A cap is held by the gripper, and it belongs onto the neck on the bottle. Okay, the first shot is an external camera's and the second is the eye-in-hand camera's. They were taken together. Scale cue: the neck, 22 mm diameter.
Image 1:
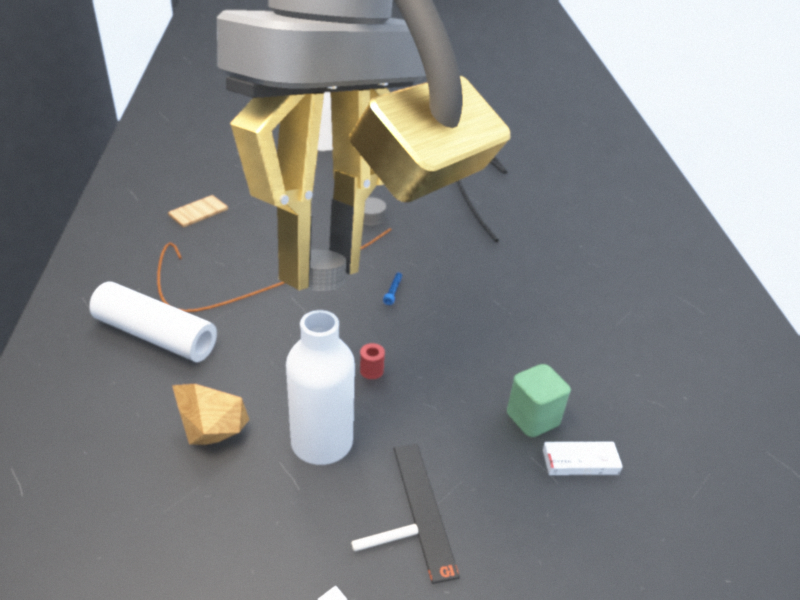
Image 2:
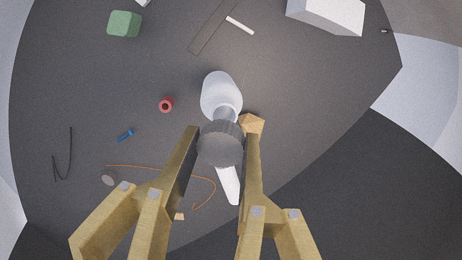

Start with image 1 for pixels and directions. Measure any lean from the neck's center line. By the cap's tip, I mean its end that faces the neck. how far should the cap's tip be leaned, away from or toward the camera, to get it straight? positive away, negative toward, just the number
+15°

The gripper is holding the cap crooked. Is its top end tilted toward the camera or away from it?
away

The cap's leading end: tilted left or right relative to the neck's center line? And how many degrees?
3 degrees left

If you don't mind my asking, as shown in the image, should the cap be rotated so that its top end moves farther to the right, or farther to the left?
Its top end should move 3° farther to the left.

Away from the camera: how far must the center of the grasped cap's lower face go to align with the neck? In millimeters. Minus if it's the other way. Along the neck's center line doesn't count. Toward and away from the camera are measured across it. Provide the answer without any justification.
-4.8

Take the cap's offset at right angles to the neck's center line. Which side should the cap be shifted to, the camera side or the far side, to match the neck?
The camera side, 4.8 mm.
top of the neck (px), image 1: (319,322)
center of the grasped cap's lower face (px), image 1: (318,280)
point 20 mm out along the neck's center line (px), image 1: (319,295)
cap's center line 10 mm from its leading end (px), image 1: (319,263)
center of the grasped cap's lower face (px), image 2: (222,137)
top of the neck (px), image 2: (224,116)
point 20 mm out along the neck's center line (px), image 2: (226,127)
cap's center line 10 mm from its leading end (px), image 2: (220,148)
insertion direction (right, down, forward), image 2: [-0.11, -0.46, 0.88]
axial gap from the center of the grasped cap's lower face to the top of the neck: 27.4 mm
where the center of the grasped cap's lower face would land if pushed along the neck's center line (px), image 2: (220,120)
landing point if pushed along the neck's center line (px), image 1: (319,316)
